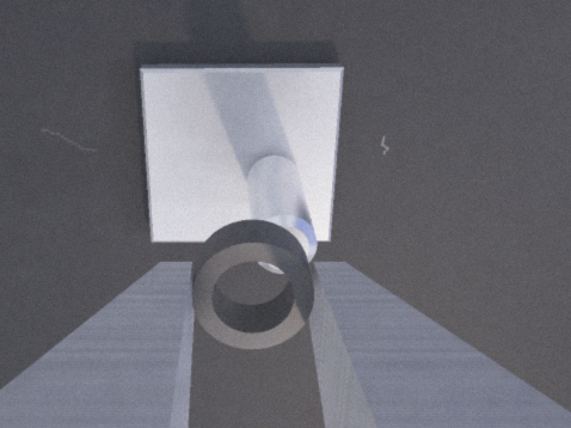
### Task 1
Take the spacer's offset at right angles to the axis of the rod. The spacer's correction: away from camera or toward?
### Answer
Away from the camera.
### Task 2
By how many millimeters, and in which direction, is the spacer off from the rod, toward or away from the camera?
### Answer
3 mm toward the camera
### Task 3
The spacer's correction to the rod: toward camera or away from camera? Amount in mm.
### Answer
Away from camera, 3 mm.
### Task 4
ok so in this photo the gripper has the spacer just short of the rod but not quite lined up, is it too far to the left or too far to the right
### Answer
too far to the left
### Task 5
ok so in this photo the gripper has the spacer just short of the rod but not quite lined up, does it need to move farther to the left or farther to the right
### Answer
farther to the right
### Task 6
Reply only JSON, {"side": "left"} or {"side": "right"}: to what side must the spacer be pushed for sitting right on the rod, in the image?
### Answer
{"side": "right"}
